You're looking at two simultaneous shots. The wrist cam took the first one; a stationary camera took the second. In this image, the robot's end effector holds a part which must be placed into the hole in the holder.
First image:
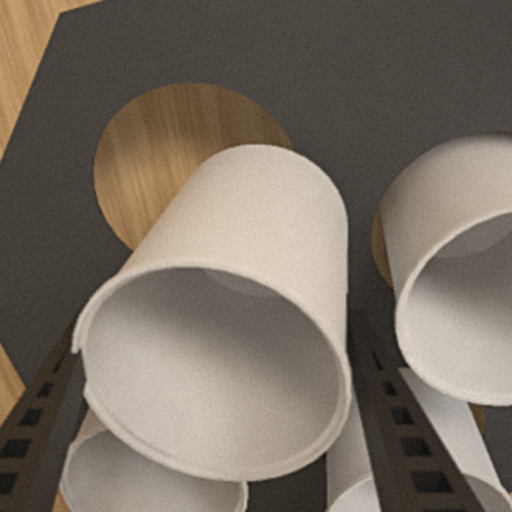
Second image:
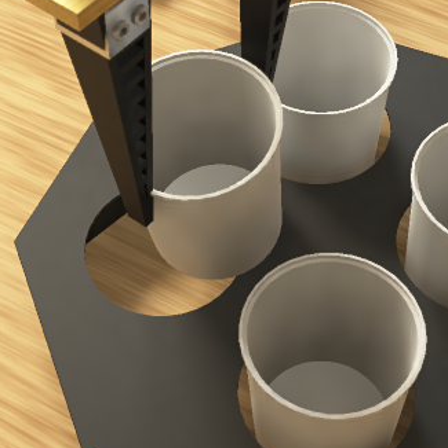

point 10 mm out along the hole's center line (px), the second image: (162, 231)

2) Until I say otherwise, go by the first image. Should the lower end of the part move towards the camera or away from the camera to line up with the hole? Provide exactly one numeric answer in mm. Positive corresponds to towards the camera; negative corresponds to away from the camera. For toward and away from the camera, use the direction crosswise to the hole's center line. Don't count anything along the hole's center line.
7

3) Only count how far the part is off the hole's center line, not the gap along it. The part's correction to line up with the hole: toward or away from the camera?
Toward
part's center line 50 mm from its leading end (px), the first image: (229, 319)
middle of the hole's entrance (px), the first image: (196, 189)
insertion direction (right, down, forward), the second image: [0.03, 0.61, 0.80]
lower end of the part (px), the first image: (260, 226)
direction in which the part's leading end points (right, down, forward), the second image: [0.10, 0.51, 0.85]
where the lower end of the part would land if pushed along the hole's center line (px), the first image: (261, 221)
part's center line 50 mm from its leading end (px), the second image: (201, 157)

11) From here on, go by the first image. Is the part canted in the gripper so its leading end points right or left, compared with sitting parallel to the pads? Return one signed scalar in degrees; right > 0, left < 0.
11
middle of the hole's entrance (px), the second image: (164, 245)
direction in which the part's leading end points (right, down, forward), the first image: [0.20, -0.54, 0.82]
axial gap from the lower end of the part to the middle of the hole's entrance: 4 mm

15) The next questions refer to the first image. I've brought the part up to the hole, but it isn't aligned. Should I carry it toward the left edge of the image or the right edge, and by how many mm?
The left edge, 22 mm

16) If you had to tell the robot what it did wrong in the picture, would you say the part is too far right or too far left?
I'd say it's too far right.
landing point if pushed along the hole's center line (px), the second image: (216, 224)
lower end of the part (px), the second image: (216, 219)

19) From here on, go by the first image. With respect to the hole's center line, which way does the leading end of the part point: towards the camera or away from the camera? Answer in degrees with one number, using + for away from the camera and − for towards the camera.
-2

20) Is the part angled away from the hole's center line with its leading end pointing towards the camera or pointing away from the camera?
towards

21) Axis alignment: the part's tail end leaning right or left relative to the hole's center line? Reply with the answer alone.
left

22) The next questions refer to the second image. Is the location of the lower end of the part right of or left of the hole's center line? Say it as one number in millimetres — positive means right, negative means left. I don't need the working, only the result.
22
